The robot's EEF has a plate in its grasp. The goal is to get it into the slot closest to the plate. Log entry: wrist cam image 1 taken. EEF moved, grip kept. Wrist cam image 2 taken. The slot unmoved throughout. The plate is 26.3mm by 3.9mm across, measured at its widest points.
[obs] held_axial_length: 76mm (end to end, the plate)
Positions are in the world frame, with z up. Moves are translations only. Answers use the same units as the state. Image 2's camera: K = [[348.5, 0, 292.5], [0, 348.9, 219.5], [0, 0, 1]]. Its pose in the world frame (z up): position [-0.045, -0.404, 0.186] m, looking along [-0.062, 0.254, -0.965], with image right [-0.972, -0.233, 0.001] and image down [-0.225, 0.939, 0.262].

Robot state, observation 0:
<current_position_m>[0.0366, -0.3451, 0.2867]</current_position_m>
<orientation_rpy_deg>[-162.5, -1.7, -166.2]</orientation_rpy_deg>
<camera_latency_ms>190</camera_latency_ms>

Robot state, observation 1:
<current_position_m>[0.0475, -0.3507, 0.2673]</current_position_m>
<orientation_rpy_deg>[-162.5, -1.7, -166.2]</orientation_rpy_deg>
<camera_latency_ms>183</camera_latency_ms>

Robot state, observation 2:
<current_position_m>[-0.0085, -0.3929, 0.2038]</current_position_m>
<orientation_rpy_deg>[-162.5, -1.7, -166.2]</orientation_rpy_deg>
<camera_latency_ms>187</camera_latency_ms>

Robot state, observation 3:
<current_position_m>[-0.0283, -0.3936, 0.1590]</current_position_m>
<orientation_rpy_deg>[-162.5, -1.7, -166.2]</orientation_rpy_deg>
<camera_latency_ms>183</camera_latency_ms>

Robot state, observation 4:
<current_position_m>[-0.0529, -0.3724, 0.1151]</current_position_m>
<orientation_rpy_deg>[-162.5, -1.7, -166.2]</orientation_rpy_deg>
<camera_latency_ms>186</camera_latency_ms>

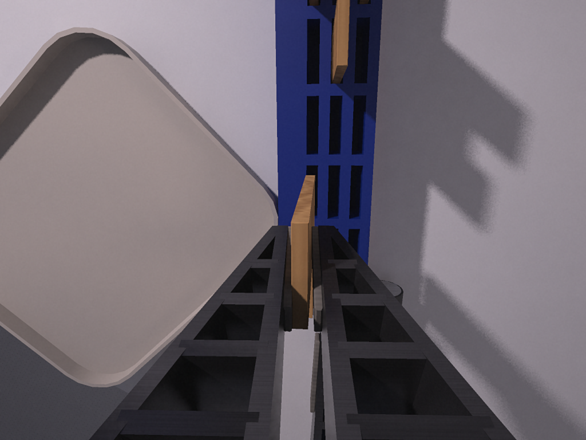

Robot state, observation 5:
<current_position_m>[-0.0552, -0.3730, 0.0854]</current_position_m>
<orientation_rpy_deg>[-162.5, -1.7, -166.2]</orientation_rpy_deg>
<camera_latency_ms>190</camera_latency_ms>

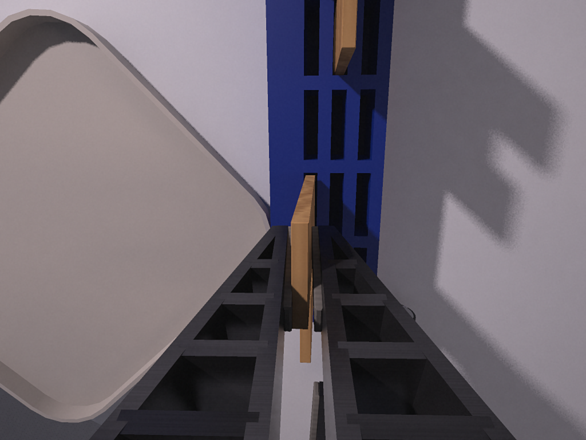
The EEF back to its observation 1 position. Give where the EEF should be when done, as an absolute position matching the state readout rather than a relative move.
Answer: [0.0475, -0.3507, 0.2673]
